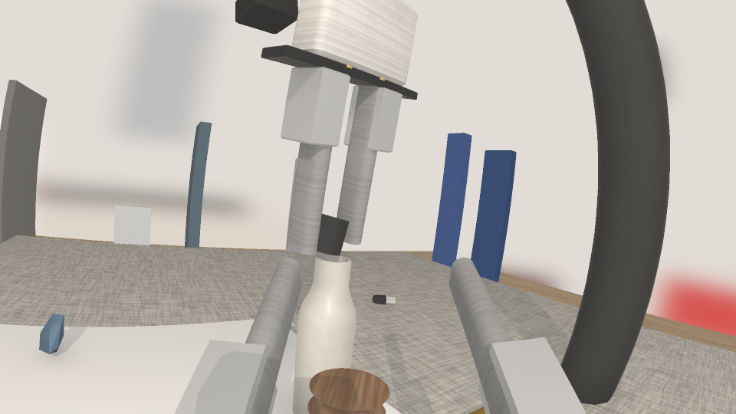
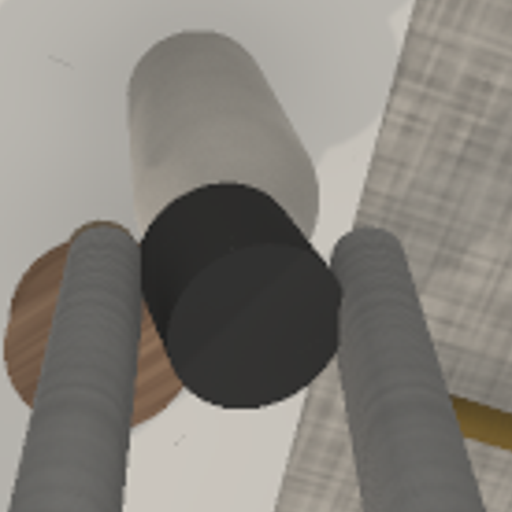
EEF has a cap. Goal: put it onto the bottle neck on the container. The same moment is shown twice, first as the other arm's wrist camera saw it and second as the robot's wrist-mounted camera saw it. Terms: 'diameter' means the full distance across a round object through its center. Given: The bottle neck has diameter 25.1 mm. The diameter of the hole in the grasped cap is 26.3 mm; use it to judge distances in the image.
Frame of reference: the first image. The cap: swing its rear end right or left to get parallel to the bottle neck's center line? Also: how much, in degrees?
left, 9°
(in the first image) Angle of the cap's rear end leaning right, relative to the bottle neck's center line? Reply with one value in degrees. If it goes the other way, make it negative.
9
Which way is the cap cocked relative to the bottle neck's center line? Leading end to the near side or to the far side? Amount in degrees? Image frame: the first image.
near side, 5°
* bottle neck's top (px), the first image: [333, 258]
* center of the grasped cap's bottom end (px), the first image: [319, 249]
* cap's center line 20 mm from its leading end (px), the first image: [327, 221]
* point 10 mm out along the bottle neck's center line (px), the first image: [335, 244]
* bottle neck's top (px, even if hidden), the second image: [252, 284]
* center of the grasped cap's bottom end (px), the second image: [217, 258]
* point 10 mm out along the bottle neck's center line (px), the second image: [259, 309]
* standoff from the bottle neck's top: 5.0 mm
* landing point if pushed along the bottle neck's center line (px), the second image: [214, 246]
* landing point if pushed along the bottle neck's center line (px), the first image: [318, 256]
